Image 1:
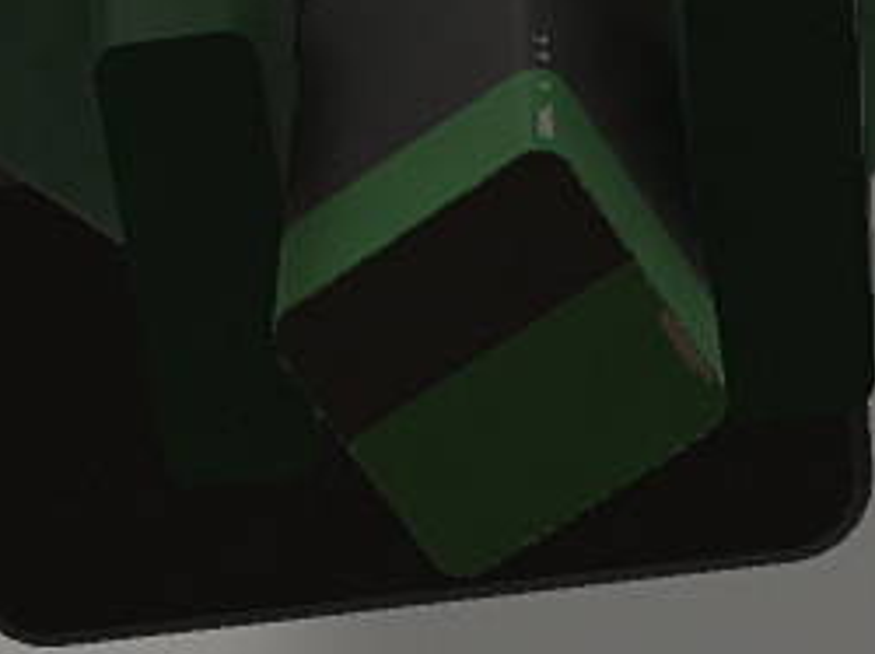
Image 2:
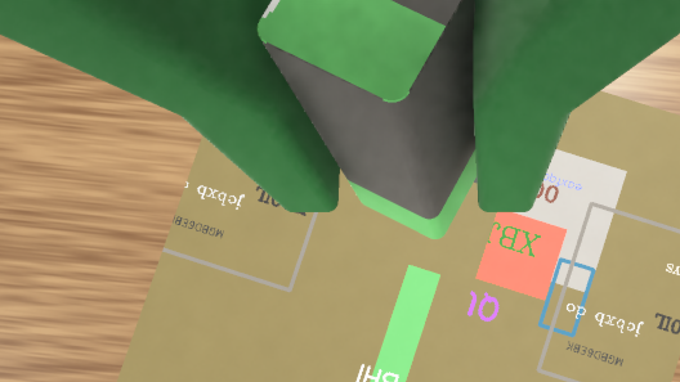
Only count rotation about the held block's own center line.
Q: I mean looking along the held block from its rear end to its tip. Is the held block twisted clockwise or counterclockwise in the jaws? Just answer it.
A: Clockwise

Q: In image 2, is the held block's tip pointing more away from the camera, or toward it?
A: Away

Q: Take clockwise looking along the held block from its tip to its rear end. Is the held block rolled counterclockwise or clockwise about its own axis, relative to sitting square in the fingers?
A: Counterclockwise
